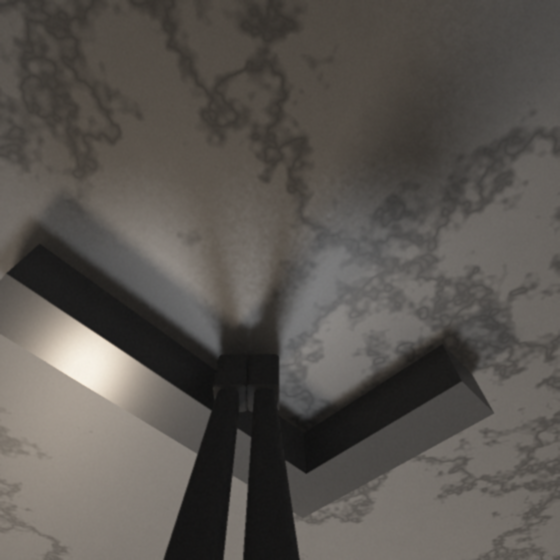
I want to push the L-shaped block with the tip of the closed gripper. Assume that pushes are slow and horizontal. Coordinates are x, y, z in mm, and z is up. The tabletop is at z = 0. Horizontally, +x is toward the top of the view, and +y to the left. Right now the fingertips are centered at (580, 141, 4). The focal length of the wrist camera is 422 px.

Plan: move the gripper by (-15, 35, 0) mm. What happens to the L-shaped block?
It slides, and turns counterclockwise by about 15° (seen from above).
